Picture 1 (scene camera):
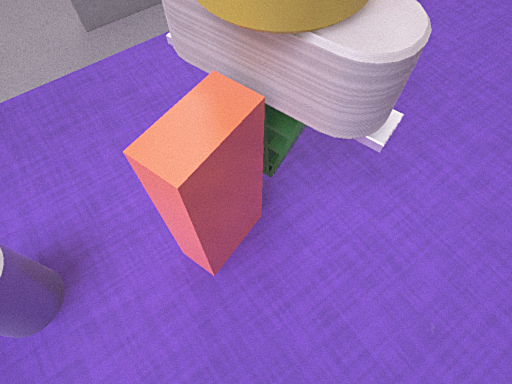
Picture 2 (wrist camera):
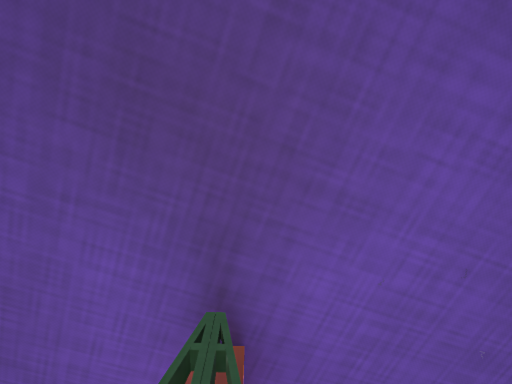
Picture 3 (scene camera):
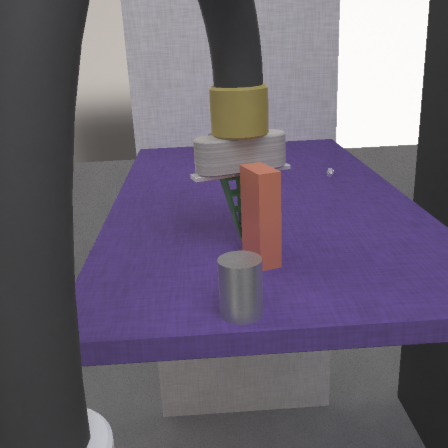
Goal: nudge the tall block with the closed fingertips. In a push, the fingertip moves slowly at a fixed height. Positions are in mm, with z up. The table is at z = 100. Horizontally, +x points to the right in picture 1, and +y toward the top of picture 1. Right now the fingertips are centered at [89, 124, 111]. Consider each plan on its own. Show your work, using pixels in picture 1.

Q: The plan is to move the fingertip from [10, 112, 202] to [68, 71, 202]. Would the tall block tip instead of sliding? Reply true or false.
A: Center of mass: [214, 194]
Path: [117, 95] to [230, 163]
The push is 102 mm up, and the edge of the base is 14 mm past the center of mass.
Tipping takes table friction over about 0.1, and most tables have more.
Answer: true

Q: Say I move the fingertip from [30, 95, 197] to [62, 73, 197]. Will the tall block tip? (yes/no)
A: Center of mass: [214, 194]
Path: [155, 126] to [217, 165]
The push is 97 mm up, and the edge of the base is 14 mm past the center of mass.
Tipping takes table friction over about 0.1, and most tables have more.
Answer: yes
